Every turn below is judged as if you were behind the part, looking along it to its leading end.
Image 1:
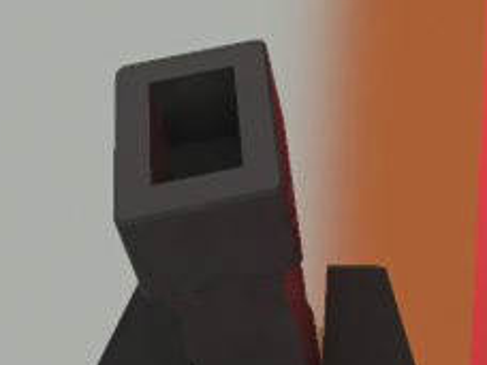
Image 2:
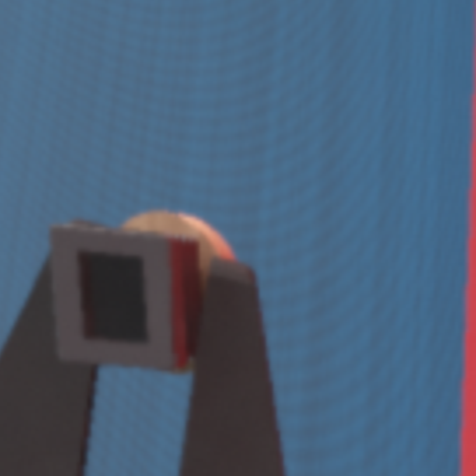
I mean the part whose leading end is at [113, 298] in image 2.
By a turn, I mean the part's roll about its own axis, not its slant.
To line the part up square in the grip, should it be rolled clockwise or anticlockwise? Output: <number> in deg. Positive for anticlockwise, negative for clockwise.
10.4
